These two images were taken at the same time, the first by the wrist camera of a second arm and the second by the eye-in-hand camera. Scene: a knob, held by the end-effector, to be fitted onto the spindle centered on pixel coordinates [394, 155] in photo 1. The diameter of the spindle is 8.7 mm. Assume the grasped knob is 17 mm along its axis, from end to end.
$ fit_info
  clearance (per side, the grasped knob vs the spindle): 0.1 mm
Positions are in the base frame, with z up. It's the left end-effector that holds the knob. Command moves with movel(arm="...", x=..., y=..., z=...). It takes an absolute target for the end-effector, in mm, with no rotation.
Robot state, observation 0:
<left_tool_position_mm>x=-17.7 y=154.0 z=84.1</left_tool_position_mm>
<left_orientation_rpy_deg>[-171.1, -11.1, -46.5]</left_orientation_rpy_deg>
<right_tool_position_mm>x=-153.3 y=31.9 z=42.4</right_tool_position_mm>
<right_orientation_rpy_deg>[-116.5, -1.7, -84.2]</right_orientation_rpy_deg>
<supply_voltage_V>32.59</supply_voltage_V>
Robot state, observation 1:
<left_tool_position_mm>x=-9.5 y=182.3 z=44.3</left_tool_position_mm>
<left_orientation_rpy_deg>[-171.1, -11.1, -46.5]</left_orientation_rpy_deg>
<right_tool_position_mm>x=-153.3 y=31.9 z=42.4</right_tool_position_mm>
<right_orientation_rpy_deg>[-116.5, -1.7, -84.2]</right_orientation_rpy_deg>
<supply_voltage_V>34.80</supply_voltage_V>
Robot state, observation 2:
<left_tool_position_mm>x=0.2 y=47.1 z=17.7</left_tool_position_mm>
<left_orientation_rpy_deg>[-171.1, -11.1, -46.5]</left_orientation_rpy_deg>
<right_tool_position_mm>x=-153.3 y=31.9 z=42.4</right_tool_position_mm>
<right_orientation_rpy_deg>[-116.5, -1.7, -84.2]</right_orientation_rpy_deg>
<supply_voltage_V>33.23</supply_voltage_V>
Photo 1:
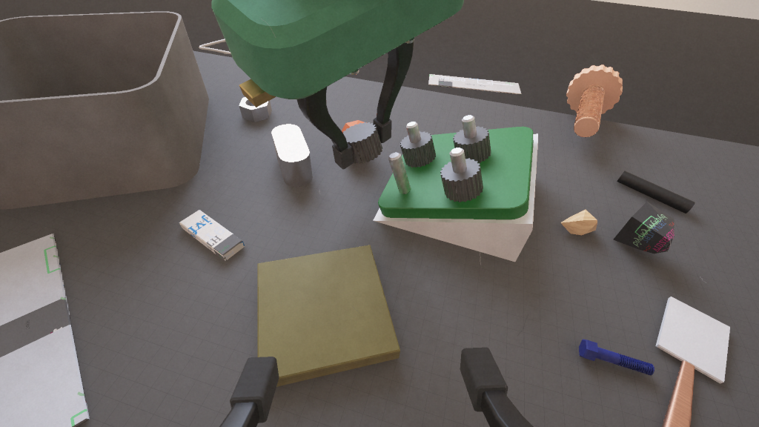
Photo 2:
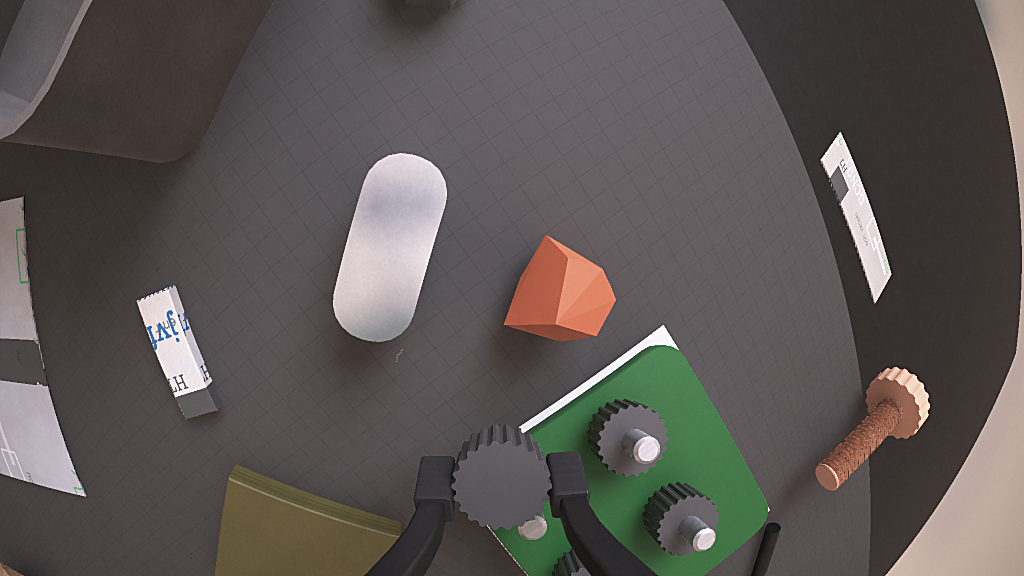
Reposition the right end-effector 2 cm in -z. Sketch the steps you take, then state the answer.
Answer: Now at x=-153.3 y=31.9 z=42.4
Move by x=0.0 y=0.0 z=-20.0
x: -153.3 + 0.0 = -153.3
y: 31.9 + 0.0 = 31.9
z: 42.4 - 20.0 = 22.4
So: movel(arm="right", x=-153.3, y=31.9, z=22.4)
